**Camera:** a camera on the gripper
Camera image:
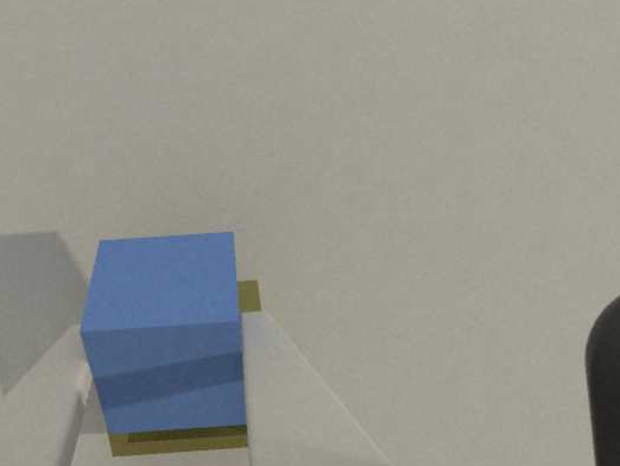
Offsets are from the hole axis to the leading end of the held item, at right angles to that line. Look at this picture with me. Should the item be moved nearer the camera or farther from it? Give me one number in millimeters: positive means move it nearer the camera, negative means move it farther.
-26 mm
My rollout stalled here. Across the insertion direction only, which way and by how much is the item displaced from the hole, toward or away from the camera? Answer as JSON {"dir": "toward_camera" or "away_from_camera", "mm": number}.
{"dir": "toward_camera", "mm": 26}
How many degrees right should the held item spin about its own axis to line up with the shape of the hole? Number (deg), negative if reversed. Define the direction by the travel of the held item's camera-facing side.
0.0
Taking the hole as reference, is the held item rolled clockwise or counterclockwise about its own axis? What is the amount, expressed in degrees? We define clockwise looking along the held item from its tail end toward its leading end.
0.0°
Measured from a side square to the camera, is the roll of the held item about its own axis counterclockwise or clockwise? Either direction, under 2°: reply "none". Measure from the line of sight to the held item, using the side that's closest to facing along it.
Counterclockwise
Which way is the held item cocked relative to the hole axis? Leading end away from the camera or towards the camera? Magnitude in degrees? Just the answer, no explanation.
9.2° towards
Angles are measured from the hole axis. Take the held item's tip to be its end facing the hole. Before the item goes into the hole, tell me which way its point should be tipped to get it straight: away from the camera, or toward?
Away
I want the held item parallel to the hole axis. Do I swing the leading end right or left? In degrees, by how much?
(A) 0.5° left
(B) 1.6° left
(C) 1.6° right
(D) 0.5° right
C
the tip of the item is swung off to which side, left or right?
left
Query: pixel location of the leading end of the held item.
(174, 288)
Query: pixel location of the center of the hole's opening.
(182, 389)
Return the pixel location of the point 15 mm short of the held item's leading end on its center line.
(171, 343)
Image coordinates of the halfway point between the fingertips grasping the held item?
(171, 326)
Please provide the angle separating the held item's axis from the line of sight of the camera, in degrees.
38.1
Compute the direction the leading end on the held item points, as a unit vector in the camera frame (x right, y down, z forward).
[-0.05, -0.64, 0.77]
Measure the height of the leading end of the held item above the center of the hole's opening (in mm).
3
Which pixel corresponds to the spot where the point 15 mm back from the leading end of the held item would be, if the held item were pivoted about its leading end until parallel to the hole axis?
(169, 332)
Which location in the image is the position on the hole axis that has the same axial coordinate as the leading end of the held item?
(181, 398)
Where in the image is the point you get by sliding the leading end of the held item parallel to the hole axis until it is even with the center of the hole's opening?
(175, 280)
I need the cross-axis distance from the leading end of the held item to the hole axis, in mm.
26
